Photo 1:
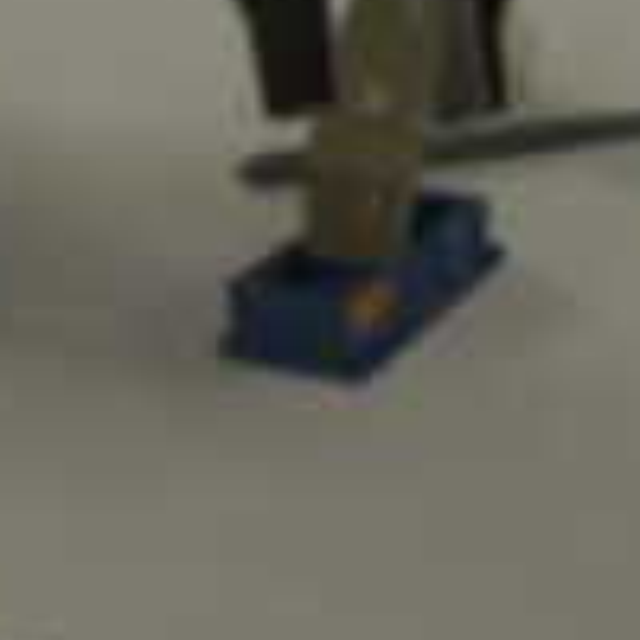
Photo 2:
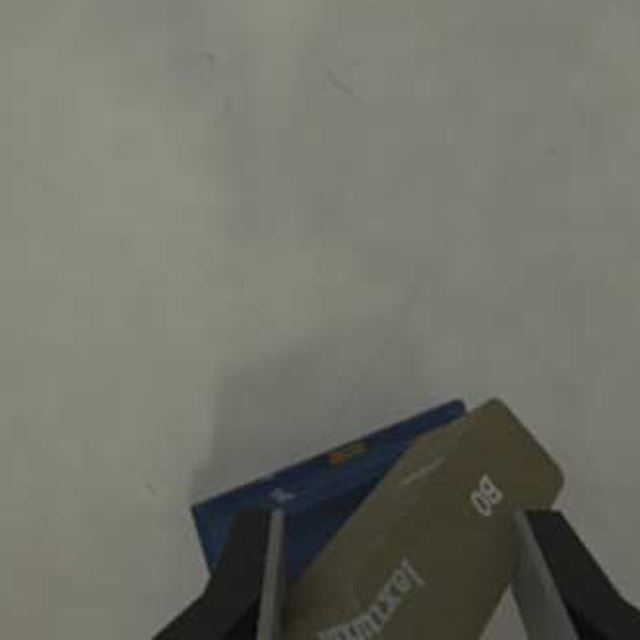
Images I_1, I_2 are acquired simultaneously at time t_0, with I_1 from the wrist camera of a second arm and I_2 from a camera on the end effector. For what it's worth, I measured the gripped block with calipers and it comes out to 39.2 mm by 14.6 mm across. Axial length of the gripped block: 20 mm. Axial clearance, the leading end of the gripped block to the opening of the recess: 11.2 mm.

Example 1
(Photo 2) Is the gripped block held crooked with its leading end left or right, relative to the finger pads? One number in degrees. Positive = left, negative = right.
31
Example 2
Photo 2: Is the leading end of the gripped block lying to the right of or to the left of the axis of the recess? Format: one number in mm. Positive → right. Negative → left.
-4
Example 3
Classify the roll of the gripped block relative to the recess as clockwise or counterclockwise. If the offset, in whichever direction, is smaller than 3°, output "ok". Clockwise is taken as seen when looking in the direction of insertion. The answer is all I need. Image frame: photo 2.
Counterclockwise
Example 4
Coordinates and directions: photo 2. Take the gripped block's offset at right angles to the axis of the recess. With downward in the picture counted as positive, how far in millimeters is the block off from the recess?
+1 mm
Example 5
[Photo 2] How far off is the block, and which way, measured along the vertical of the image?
1 mm toward the bottom
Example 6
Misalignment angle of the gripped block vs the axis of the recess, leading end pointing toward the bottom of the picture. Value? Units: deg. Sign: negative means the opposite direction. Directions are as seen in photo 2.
25
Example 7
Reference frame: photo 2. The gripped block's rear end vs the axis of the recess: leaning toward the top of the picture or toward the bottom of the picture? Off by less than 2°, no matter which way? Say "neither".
Up
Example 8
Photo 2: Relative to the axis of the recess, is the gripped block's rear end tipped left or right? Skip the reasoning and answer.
Right
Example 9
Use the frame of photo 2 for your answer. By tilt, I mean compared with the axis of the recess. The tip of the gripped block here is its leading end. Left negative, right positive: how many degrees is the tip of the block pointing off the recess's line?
-17°
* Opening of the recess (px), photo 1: (362, 238)
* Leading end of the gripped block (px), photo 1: (373, 163)
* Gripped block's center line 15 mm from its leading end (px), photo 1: (376, 98)
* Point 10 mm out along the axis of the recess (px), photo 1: (358, 177)
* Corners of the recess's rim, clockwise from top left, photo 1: (243, 280), (377, 186), (471, 199), (345, 297)
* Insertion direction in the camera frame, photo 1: [0.03, 0.98, 0.22]
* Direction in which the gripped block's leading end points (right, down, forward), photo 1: [-0.11, 0.73, 0.68]
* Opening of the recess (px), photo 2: (378, 541)
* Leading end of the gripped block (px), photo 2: (379, 567)
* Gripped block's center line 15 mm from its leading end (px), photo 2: (445, 537)
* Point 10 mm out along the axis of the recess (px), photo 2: (402, 558)
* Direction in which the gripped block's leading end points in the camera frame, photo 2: [-0.48, 0.59, 0.65]
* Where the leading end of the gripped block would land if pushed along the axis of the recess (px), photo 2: (353, 547)
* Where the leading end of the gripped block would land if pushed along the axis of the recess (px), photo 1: (378, 229)
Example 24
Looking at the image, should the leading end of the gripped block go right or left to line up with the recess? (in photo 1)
Left
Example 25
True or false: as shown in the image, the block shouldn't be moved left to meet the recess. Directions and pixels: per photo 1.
False
